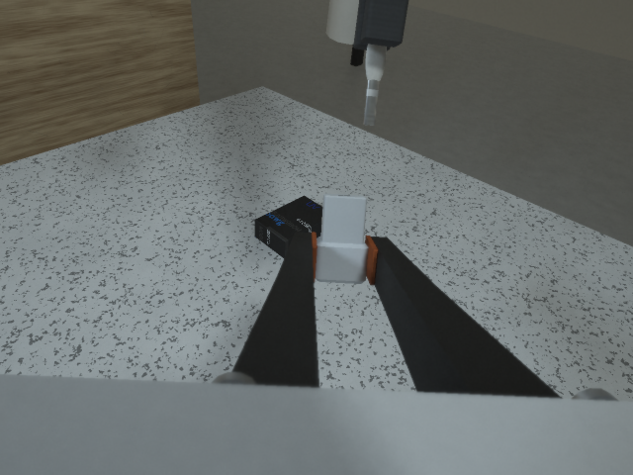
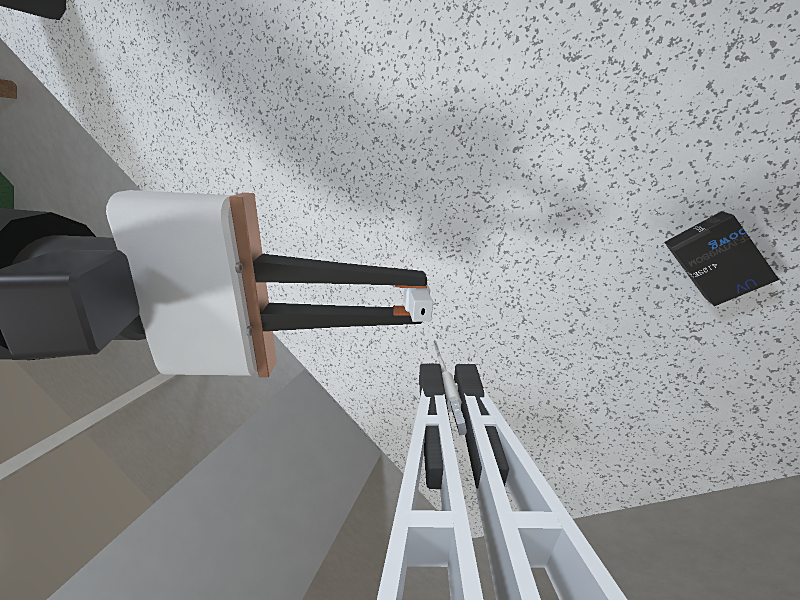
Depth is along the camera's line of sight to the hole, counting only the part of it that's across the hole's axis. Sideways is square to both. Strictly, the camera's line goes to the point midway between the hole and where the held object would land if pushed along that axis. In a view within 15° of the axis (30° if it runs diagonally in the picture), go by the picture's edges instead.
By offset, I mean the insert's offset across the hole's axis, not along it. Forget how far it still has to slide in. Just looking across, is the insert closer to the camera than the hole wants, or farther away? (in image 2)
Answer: farther away
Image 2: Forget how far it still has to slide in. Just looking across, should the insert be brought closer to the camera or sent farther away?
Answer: closer
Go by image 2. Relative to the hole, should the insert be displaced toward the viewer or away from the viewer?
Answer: Toward the viewer
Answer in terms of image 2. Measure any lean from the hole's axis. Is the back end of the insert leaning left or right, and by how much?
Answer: Left, 3.1°
